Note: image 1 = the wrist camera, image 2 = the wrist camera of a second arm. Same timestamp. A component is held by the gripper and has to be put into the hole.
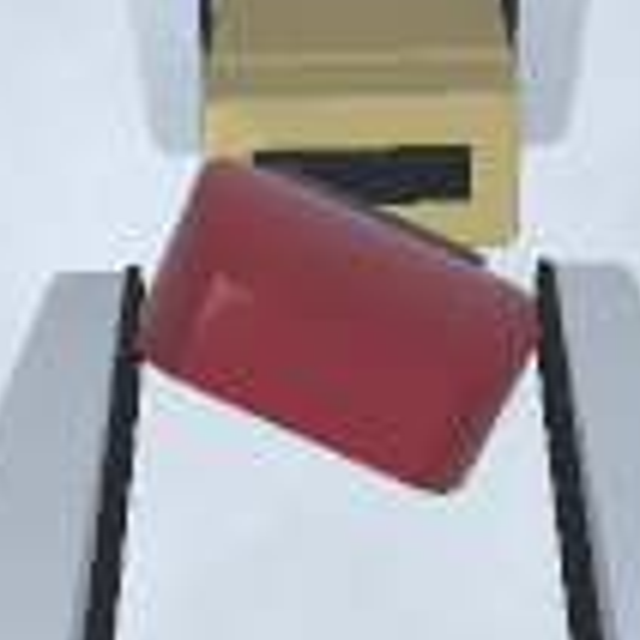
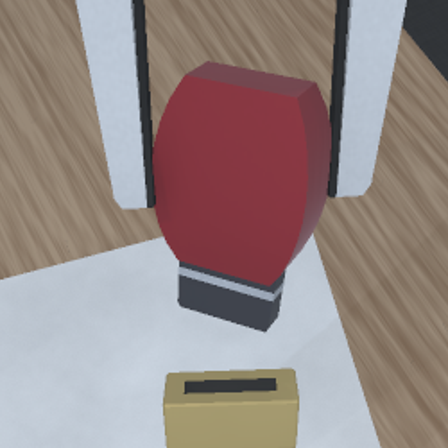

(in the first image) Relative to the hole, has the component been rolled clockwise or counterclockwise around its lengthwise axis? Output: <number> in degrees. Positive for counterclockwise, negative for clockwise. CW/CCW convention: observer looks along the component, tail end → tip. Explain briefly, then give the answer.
Across its tip, its midline runs from (268, 188) to (467, 279)
Matched to the hole, that would run from (259, 232) to (478, 235)
So it's rolled about 24° clockwise
Answer: -24
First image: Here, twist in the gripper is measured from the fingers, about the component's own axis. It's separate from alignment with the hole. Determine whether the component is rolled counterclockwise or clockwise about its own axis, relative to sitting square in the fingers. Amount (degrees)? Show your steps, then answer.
Across its tip, its midline runs from (268, 188) to (467, 279)
Square in the fingers, that would run from (259, 232) to (478, 234)
So it's rolled about 25° clockwise
Answer: clockwise, 25 deg
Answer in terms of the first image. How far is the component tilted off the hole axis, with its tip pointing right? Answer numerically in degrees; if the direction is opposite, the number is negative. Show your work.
Tip at (368, 233)
30 mm back along its center line: (323, 364)
If it were straight, that would be at (374, 415)
The difference has a component of 49.2 px left
At about 16.44 px/mm, that's 49.2 / 16.44 = 3.0 mm
Its tail end leans asin(3.0 / 30) = 6° that way, so its tip points right
Answer: 6
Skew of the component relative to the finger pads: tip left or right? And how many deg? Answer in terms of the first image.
right, 6 deg
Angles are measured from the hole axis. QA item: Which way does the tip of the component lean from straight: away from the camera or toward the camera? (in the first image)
The tip leans 7° away from the camera.
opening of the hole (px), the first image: (360, 176)
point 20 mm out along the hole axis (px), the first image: (363, 275)
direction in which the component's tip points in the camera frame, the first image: [0.18, -0.41, 0.89]
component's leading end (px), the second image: (227, 313)
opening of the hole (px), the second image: (230, 385)
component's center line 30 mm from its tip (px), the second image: (247, 110)
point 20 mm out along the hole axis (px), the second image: (229, 276)
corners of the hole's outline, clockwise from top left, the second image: (185, 381), (275, 377), (277, 390), (184, 393)
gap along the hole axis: 14.1 mm
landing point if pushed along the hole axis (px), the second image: (228, 388)
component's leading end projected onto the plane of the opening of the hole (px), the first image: (365, 166)
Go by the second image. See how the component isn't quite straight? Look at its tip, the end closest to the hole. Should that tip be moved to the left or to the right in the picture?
Right
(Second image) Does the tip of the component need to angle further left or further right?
Further right
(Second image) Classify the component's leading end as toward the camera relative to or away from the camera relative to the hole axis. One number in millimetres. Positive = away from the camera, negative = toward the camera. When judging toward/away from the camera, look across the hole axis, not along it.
-0.8
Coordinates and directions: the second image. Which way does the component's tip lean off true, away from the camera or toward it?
Away
